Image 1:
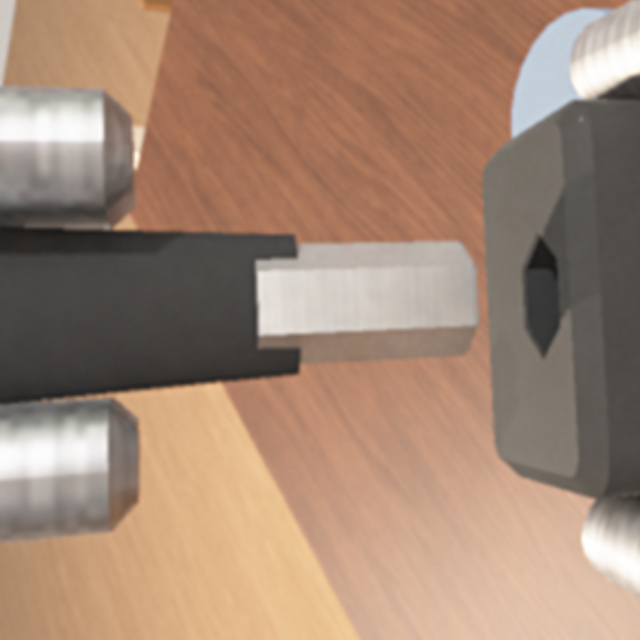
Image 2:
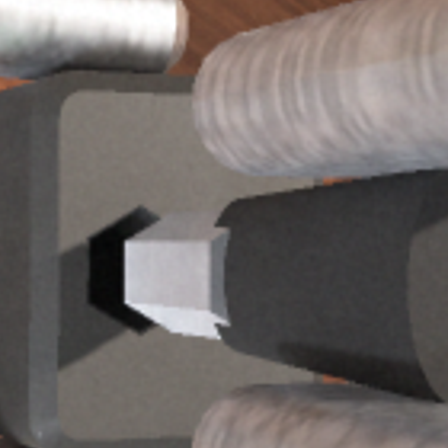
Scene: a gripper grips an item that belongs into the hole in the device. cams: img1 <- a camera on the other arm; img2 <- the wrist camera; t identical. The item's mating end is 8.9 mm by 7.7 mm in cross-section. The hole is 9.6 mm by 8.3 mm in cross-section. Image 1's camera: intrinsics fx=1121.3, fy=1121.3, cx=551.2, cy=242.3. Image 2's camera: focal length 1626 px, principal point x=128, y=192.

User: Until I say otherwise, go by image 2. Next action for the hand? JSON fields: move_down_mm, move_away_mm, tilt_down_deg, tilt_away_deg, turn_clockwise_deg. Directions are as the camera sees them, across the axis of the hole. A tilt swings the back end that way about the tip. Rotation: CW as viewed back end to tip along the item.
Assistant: {"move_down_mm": 0.0, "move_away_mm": 0.0, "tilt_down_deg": 0, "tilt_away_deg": 0, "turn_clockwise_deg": 0}
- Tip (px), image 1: x=464, y=298
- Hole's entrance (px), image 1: x=540, y=295
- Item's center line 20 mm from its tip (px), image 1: x=194, y=308
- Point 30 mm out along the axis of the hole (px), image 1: x=137, y=310
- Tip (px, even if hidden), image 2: x=170, y=271
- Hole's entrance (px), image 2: x=140, y=270
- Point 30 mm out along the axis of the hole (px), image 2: x=320, y=279
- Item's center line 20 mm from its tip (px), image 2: x=292, y=277
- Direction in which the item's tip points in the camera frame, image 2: [-0.36, 0.03, 0.93]
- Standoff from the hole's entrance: 6.2 mm
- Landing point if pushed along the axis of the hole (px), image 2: x=140, y=270
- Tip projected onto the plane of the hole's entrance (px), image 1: x=540, y=295

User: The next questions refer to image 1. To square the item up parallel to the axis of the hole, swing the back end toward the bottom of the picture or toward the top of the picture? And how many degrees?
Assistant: 0 degrees

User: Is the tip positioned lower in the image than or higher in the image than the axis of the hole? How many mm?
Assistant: 0.0 mm
